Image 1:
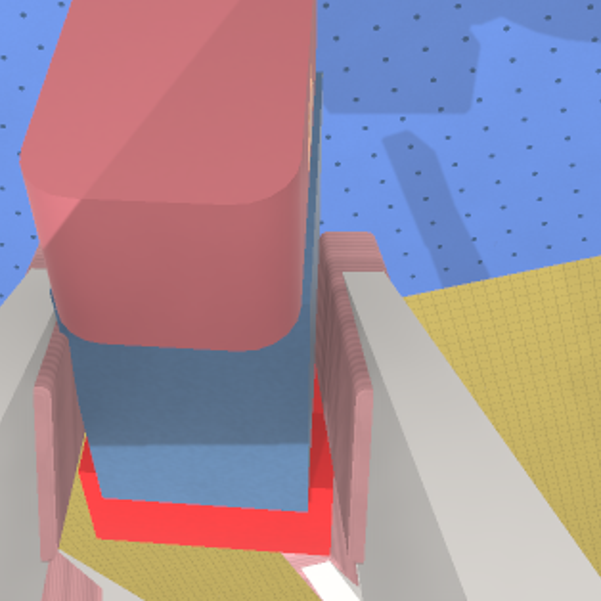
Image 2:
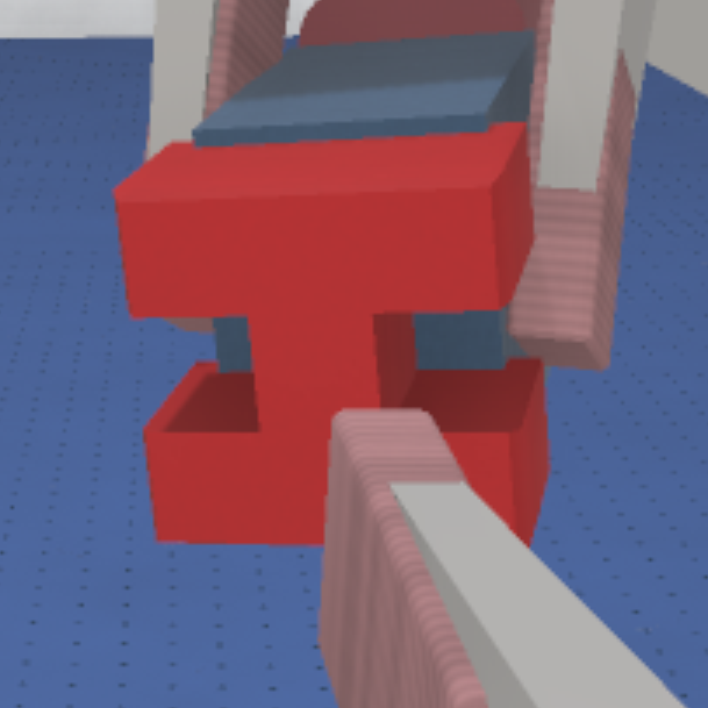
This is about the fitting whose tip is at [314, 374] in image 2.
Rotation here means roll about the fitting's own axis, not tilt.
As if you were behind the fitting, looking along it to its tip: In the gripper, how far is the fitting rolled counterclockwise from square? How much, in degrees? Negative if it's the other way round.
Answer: -5.6

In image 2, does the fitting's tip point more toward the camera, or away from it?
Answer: toward

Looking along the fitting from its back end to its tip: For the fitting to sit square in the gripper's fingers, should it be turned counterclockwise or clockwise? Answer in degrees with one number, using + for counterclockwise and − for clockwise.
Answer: 5.6

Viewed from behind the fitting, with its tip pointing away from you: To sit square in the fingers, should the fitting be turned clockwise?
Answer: no

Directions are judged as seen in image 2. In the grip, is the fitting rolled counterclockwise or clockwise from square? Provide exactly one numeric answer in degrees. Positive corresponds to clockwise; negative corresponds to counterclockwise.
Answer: -5.6
